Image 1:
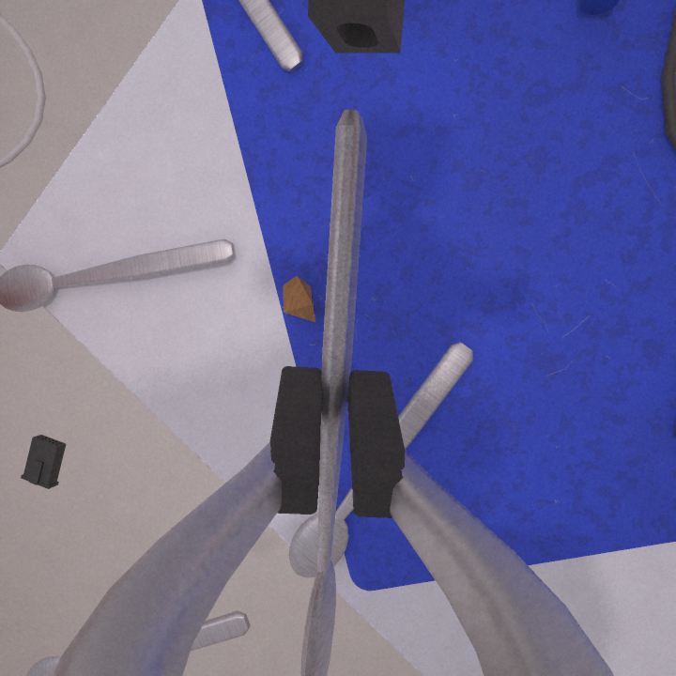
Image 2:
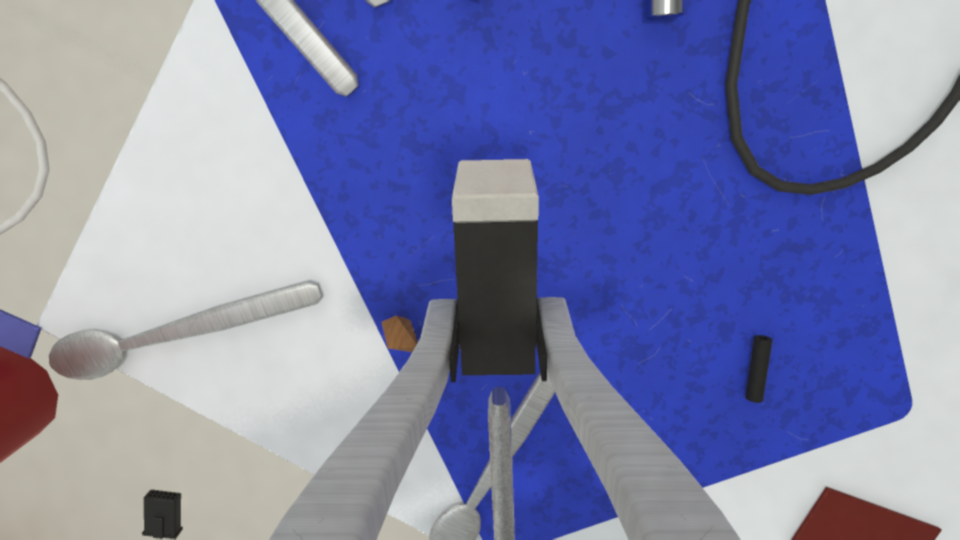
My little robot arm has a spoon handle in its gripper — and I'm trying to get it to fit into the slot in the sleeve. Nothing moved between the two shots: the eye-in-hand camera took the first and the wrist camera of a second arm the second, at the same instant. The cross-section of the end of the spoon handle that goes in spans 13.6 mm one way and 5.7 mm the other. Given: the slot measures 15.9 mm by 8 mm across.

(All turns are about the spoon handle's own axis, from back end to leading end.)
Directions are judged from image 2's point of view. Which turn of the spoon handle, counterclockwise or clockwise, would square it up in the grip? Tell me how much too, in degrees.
Counterclockwise, 15°
